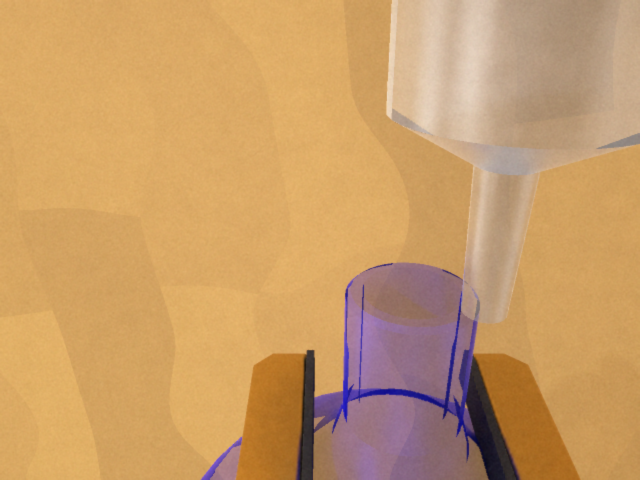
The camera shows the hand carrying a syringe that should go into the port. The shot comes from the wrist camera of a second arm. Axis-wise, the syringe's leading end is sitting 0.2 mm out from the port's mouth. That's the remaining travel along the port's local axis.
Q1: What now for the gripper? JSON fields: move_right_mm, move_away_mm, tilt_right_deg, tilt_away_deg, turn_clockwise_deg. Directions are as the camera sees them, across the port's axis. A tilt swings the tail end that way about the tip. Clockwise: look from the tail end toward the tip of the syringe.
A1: {"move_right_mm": -5.1, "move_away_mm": 1.5, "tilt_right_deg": 0, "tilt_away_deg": 0, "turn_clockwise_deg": 0}
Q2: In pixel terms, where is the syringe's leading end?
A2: [483, 310]
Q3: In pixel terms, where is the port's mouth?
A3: [411, 291]
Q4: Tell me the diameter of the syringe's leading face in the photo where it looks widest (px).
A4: 47 px
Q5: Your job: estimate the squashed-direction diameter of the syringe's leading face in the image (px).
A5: 24 px
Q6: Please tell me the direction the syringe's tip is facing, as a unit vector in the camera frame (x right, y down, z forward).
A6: [0.00, 0.90, 0.43]
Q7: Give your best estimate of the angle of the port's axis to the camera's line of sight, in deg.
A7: 59 degrees
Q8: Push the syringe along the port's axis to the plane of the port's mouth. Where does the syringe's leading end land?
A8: [483, 312]
